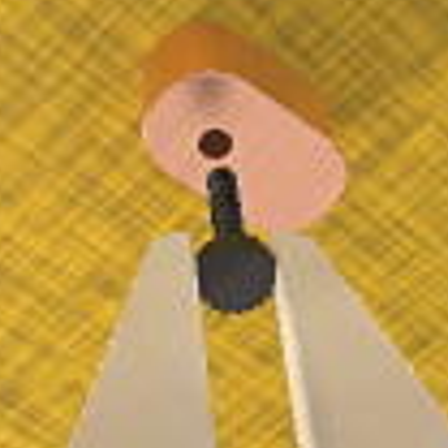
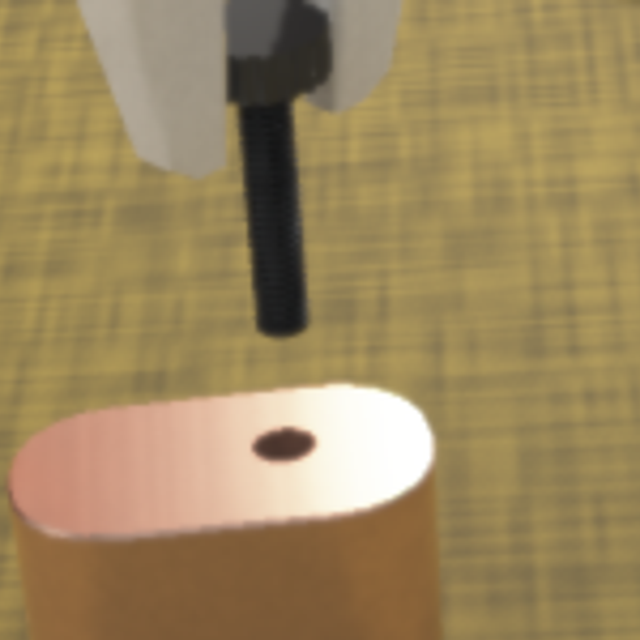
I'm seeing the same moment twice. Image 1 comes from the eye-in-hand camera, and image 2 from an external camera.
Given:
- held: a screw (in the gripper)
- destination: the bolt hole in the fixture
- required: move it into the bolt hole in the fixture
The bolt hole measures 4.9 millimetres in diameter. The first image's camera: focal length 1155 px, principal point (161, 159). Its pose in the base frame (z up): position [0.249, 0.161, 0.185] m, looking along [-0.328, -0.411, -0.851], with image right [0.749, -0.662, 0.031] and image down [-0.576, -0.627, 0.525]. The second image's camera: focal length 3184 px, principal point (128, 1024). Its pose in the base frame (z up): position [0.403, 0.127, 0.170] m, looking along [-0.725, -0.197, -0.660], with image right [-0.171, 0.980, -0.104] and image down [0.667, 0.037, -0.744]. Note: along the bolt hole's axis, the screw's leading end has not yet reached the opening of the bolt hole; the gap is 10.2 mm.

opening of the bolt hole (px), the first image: (215, 144)
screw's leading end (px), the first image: (221, 177)
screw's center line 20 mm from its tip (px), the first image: (234, 269)
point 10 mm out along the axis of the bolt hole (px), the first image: (220, 182)
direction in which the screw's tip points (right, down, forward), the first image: [-0.03, -0.52, 0.85]
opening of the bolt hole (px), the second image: (284, 444)
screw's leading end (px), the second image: (282, 326)
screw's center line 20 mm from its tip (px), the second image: (261, 61)
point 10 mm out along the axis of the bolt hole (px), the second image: (274, 324)
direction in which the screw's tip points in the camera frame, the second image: [0.10, 0.74, 0.66]
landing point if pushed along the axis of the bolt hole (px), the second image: (292, 449)
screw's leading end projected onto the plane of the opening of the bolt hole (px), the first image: (215, 138)

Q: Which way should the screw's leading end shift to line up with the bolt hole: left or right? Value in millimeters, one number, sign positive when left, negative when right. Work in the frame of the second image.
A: 0.6
